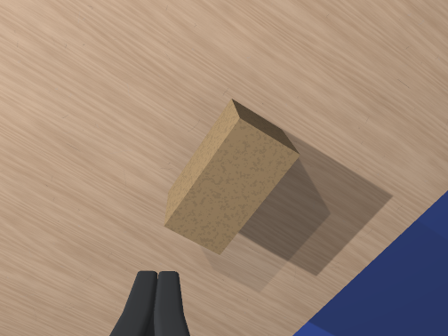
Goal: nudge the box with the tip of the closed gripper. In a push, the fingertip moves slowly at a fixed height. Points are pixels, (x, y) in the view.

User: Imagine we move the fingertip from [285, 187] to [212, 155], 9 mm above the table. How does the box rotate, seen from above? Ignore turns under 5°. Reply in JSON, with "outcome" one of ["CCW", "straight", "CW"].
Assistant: {"outcome": "CCW"}
